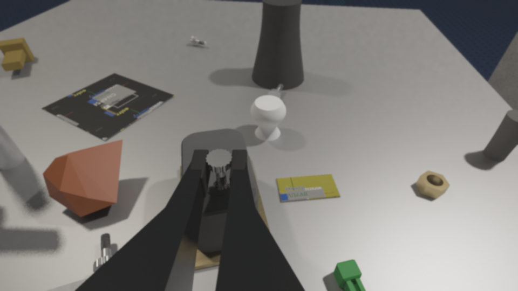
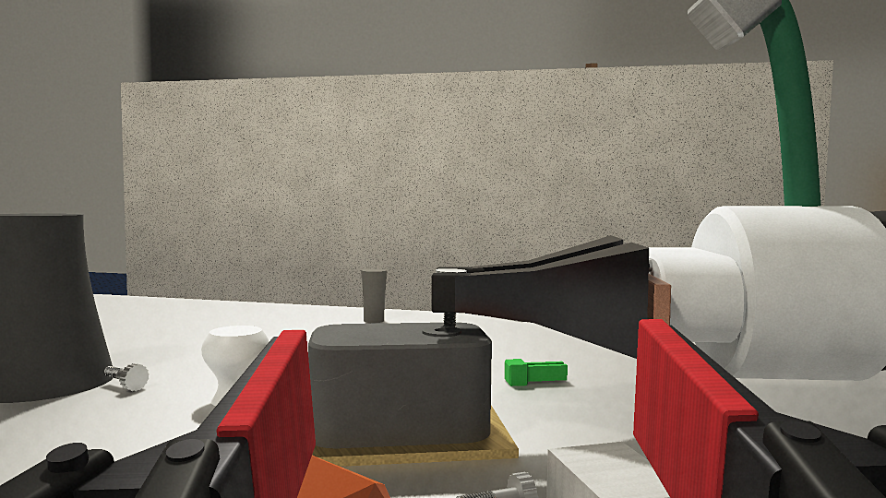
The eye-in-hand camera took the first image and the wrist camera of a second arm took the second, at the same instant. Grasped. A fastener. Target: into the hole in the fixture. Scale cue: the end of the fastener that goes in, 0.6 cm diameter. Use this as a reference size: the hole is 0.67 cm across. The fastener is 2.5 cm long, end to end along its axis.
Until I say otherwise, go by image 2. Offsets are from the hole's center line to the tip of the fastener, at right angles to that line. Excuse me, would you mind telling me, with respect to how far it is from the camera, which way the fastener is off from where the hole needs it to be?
Too far from the camera

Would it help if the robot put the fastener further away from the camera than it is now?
No

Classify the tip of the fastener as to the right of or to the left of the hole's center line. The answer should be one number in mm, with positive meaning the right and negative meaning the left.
3.4

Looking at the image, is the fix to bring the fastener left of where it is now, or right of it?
The fix is to bring it left.

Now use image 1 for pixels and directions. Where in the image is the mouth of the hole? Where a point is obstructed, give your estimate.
(218, 184)

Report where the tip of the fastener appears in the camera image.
(222, 186)

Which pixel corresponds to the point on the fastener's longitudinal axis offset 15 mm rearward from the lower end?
(220, 170)

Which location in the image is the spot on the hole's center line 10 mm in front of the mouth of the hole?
(216, 173)

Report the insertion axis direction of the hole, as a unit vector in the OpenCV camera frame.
[-0.01, 0.75, 0.66]

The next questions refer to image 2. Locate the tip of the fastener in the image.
(449, 326)

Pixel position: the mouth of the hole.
(441, 329)

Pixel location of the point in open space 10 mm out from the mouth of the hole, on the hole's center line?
(442, 307)

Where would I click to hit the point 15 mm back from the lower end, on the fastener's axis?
(450, 293)

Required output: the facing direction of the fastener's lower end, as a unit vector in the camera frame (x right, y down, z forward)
[-0.03, 1.00, 0.08]

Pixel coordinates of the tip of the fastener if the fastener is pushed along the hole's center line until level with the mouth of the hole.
(449, 328)

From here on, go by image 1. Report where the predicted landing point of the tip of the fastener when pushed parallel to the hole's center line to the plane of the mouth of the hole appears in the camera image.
(222, 188)

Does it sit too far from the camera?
No.

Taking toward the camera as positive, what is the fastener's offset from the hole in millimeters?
3.7 mm

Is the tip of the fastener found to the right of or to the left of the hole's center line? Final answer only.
right

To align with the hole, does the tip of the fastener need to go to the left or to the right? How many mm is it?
left, 2.2 mm
